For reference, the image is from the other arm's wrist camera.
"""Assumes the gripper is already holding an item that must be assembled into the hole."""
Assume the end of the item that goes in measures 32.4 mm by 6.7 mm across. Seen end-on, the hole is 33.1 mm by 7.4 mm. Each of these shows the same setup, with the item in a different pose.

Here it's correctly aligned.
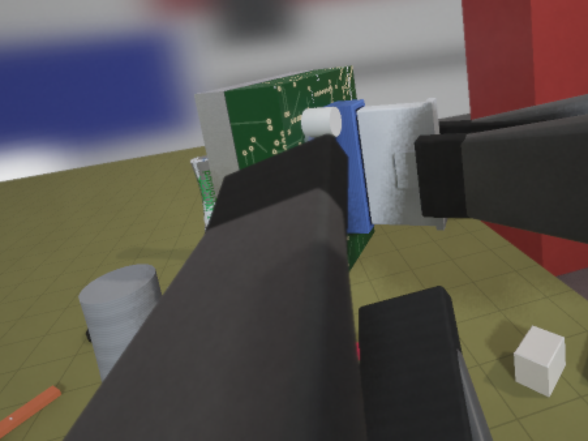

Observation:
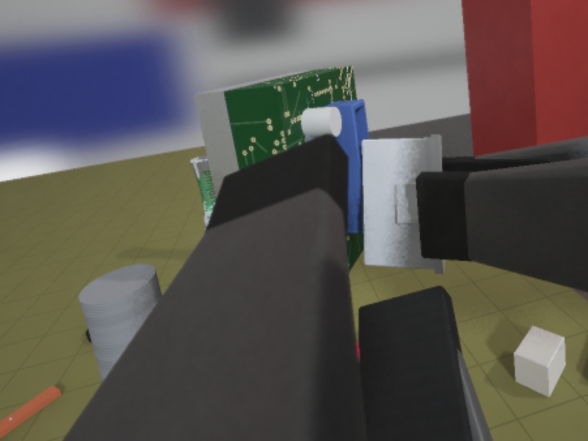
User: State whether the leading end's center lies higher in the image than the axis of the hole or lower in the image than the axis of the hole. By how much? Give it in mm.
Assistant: Lower, 9.4 mm
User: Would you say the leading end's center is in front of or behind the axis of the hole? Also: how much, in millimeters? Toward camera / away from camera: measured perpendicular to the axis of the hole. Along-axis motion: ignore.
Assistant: In front, 2.9 mm
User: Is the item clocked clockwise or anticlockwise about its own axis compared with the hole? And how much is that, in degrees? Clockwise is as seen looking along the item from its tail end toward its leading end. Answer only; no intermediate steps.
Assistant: Clockwise, 17°
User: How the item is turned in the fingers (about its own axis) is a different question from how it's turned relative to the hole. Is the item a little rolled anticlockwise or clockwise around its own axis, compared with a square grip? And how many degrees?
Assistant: Clockwise, 12°
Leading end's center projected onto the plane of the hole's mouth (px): [363, 200]

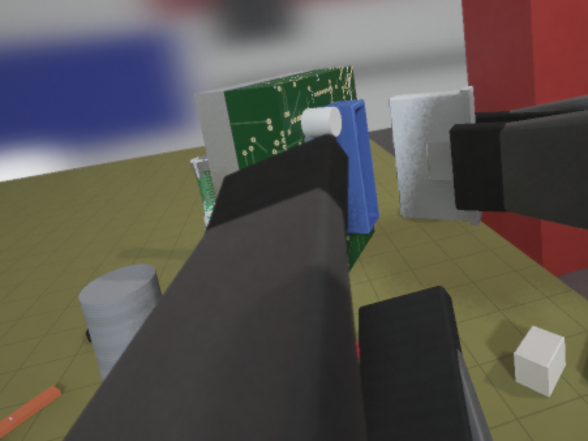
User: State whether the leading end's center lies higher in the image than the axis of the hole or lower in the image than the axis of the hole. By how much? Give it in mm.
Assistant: Higher, 2.3 mm
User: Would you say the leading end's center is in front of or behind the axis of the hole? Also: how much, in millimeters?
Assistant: In front, 0.6 mm
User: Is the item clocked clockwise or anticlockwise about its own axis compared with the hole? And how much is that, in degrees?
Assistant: Clockwise, 2°
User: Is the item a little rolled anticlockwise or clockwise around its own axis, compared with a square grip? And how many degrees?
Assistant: 0°
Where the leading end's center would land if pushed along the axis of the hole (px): [366, 157]

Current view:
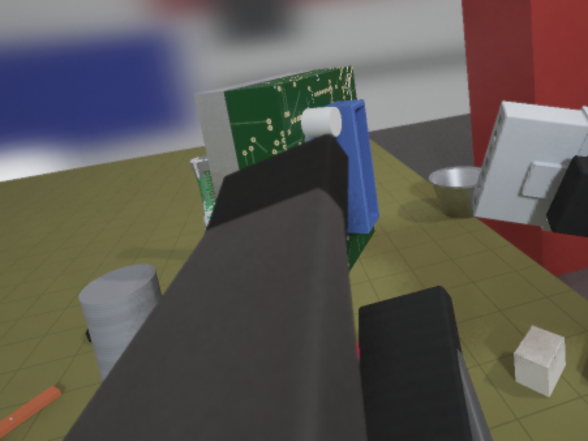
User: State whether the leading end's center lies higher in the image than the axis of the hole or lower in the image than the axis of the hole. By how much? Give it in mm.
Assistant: Higher, 0.1 mm
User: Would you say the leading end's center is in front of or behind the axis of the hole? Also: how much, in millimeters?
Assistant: 0.0 mm
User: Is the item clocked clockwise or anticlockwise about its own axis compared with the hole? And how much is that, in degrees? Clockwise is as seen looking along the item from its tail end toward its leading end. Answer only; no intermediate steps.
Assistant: Anticlockwise, 20°
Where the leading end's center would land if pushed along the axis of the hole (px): [367, 165]

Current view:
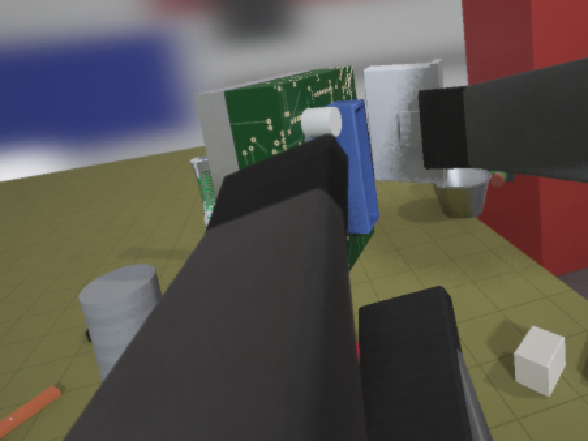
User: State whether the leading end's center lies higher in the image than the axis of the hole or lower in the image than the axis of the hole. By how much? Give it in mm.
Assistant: Higher, 11.5 mm
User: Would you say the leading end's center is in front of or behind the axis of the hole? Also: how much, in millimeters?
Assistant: Behind, 2.9 mm
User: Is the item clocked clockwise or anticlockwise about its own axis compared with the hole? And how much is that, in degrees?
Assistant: Anticlockwise, 5°
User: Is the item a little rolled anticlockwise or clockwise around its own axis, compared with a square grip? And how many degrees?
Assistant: Anticlockwise, 12°
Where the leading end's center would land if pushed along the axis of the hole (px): [368, 124]

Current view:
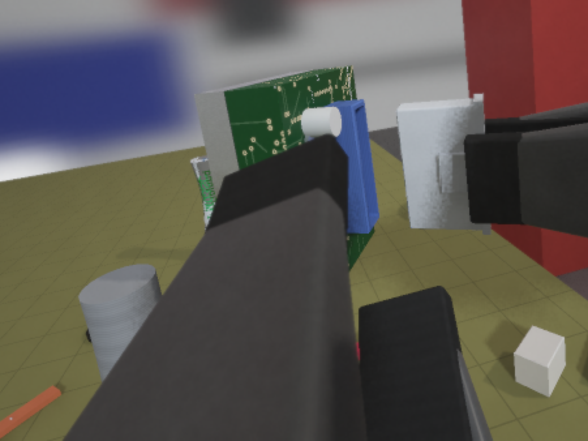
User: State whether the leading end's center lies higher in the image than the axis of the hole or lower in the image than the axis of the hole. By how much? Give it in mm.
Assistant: Lower, 0.6 mm
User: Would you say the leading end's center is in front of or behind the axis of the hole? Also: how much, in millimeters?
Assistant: In front, 4.1 mm
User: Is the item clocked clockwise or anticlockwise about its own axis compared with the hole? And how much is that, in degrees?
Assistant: Anticlockwise, 5°
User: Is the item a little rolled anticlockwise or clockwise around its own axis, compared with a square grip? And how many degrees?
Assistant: Anticlockwise, 5°
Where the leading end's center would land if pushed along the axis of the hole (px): [362, 168]

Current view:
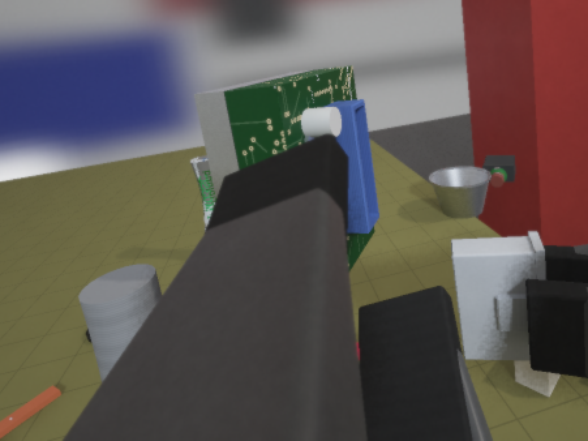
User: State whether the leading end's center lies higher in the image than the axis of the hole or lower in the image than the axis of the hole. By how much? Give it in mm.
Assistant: Lower, 33.8 mm
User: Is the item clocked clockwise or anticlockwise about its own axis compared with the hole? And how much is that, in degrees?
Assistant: Anticlockwise, 8°
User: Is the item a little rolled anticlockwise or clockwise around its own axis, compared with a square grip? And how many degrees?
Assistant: Anticlockwise, 8°
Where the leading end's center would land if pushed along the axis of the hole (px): [371, 292]
